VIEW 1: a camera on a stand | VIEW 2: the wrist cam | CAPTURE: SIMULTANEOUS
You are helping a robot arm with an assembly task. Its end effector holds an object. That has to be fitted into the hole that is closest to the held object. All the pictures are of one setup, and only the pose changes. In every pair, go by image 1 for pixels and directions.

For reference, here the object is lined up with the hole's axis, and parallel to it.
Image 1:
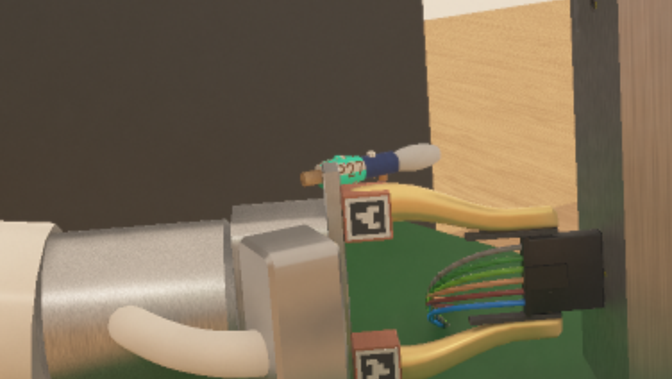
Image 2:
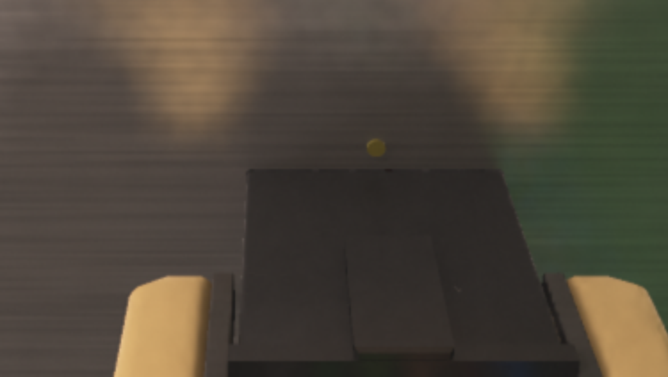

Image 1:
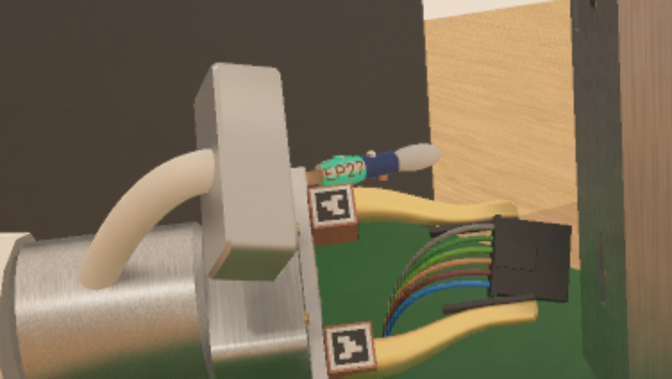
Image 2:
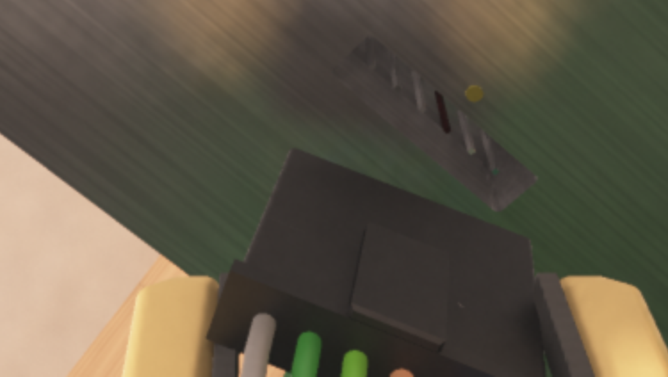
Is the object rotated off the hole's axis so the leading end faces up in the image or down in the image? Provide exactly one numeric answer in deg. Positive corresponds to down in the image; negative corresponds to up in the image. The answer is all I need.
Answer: 11
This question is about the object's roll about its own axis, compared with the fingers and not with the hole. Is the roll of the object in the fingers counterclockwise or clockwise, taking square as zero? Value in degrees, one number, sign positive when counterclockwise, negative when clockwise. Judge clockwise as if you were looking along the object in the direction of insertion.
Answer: -18
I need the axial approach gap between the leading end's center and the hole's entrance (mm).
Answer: 10.8

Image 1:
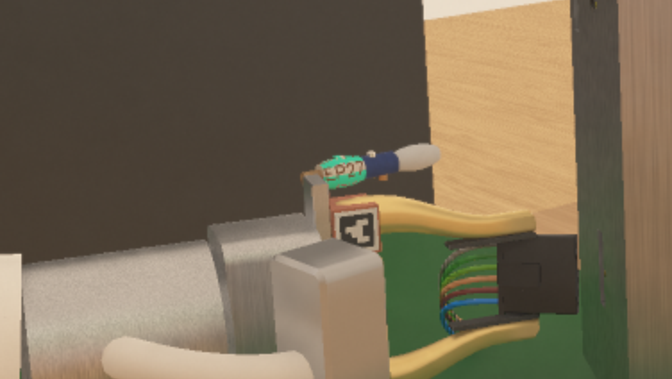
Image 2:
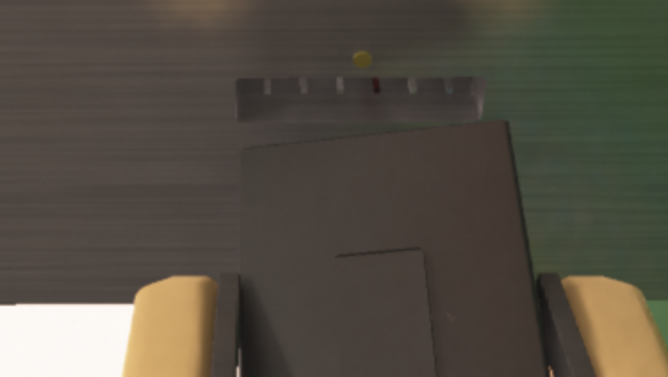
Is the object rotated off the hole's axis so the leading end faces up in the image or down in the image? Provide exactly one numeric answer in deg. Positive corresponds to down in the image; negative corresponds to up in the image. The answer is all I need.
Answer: 6
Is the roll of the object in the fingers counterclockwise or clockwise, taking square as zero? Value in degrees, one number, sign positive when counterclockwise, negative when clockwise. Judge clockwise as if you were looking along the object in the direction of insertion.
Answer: 12
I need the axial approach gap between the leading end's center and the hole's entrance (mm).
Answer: 9.2

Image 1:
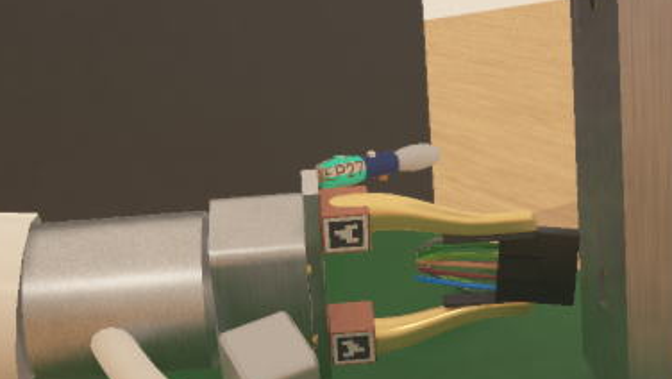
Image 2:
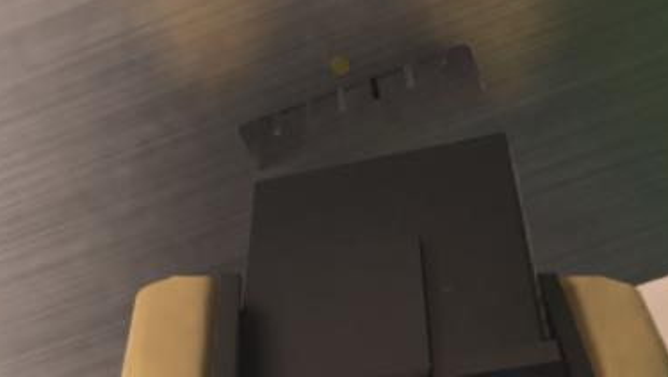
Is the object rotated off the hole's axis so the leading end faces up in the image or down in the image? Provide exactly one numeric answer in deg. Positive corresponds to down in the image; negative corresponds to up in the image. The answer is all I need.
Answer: 9
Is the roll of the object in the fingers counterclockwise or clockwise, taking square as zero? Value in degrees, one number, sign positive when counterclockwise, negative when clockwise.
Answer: 18
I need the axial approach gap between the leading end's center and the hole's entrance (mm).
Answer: 8.2
